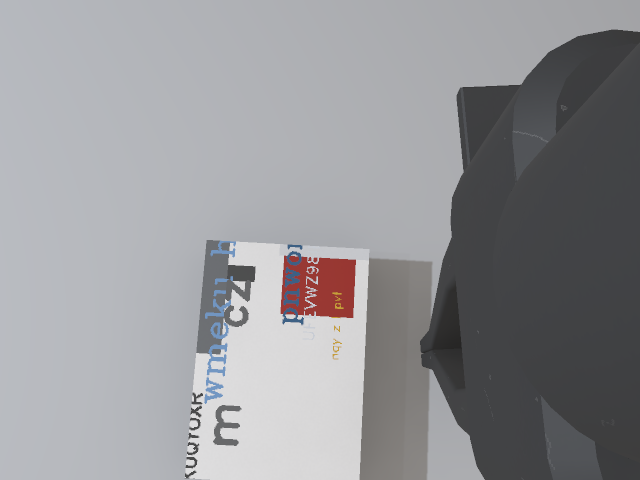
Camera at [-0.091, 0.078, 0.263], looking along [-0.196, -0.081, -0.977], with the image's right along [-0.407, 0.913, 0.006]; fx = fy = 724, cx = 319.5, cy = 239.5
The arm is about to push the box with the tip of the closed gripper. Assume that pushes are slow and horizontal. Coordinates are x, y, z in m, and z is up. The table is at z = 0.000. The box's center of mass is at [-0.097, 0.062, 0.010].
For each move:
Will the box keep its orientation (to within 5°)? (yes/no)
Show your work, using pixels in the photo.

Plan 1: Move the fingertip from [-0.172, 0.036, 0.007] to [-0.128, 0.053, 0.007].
Center of mass: [281, 361]
Path: [302, 145] to [293, 272]
Looking along the push, its line passes 0.002 m left of the center of mass.
That leaves almost no lever to turn it.
Answer: yes
